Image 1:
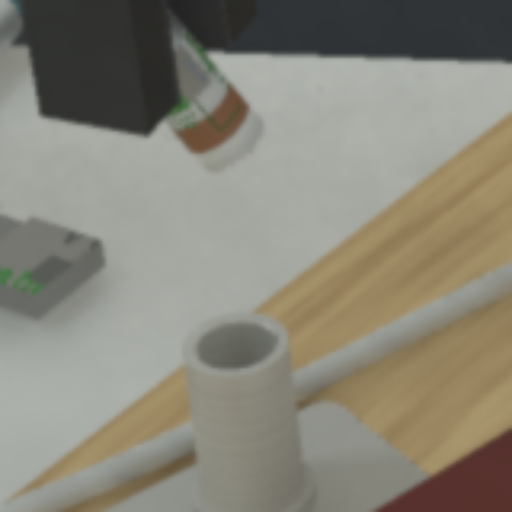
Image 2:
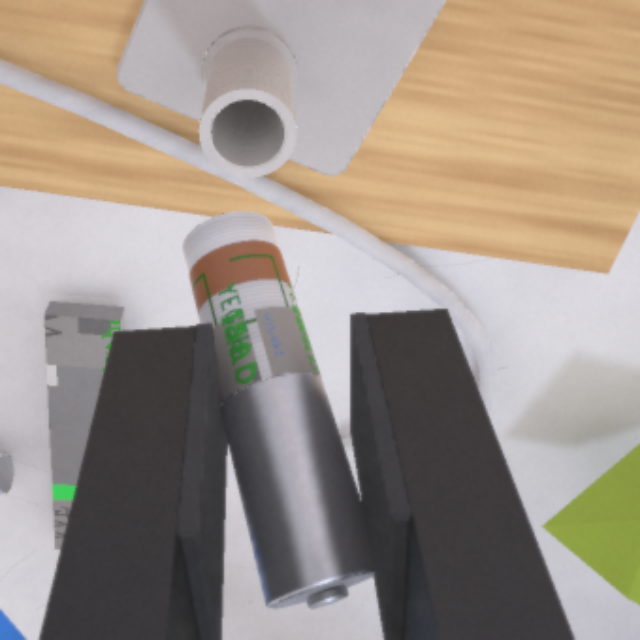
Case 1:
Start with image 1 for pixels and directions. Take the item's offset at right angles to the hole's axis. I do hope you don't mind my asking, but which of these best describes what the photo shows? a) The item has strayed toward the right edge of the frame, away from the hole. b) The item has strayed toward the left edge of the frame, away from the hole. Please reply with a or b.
a
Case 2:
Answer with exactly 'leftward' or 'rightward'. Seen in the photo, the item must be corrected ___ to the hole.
leftward
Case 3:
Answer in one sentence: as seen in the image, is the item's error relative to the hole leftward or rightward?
Its error is rightward.
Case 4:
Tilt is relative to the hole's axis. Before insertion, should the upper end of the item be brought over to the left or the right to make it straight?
right
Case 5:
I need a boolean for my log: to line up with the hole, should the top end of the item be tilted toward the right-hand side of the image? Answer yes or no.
yes
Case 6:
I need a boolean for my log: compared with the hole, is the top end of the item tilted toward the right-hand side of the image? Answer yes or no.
no
